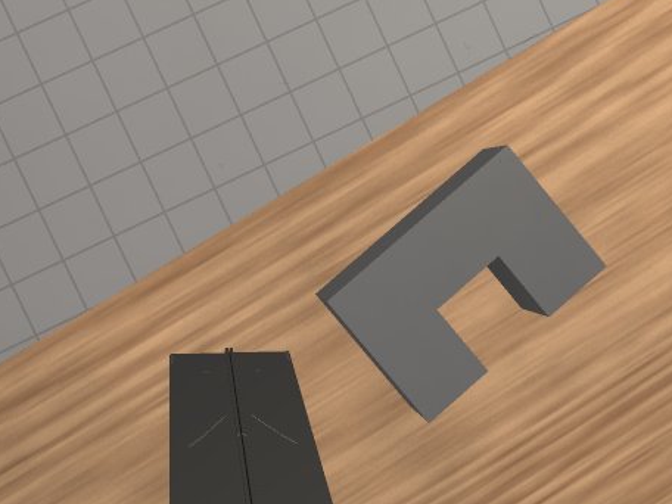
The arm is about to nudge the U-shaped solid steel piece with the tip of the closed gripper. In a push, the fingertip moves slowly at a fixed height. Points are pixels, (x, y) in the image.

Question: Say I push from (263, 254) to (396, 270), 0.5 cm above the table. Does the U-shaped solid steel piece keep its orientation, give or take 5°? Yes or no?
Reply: No
